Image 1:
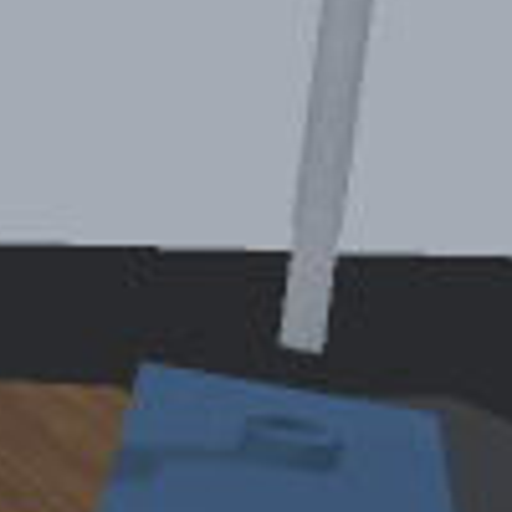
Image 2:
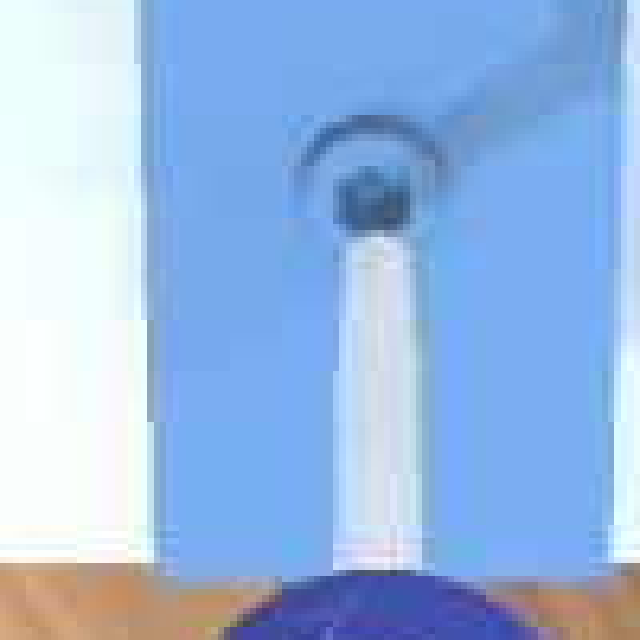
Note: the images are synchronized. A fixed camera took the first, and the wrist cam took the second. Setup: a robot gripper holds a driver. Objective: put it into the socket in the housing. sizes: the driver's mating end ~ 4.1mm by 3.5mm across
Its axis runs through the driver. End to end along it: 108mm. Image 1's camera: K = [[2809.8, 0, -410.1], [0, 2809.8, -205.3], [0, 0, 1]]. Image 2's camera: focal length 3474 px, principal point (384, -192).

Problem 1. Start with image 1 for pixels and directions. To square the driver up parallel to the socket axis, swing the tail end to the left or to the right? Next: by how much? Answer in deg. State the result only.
0°
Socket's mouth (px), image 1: (293, 425)
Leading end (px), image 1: (300, 346)
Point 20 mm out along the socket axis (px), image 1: (325, 191)
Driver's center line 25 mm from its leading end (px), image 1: (340, 54)
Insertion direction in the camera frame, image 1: [-0.12, 0.99, 0.05]
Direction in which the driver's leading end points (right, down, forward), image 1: [-0.12, 0.99, 0.05]
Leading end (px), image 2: (377, 262)
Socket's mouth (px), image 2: (372, 203)
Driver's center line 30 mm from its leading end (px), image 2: (378, 574)
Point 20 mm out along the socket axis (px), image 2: (371, 386)
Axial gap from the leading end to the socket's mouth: 7 mm
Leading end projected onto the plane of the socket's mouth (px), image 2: (377, 205)
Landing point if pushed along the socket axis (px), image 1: (290, 424)
